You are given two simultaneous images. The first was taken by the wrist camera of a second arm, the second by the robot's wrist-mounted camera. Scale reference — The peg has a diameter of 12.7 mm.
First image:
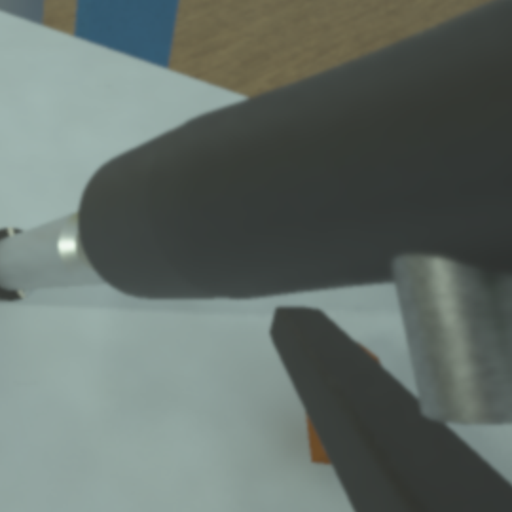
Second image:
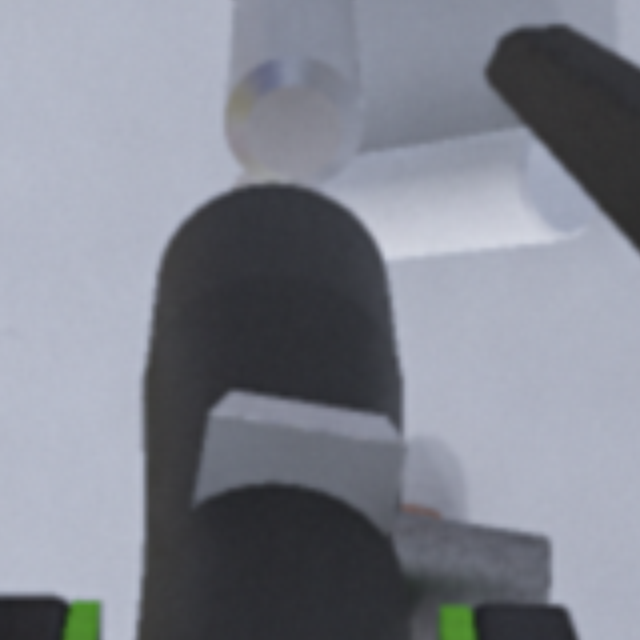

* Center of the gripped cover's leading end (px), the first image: [146, 224]
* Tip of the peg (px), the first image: [100, 244]
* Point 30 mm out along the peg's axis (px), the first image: [193, 224]
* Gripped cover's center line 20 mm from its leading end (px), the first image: [240, 202]
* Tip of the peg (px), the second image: [294, 131]
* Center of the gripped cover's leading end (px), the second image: [272, 290]
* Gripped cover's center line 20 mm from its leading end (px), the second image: [272, 403]
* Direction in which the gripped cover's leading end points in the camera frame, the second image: [0.01, -0.34, 0.94]
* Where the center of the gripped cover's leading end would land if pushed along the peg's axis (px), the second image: [274, 170]
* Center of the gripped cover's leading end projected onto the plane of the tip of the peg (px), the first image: [76, 241]
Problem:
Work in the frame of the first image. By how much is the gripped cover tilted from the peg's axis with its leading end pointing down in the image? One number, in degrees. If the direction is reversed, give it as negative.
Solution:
0
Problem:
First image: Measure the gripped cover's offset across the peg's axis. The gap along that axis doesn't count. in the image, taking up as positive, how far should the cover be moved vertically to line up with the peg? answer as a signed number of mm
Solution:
-1 mm
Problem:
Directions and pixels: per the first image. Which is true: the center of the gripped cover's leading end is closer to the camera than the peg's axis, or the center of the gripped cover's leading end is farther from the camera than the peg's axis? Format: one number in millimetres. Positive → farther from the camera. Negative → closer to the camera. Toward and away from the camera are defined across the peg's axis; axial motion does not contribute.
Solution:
-4
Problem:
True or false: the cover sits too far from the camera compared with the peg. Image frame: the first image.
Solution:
False
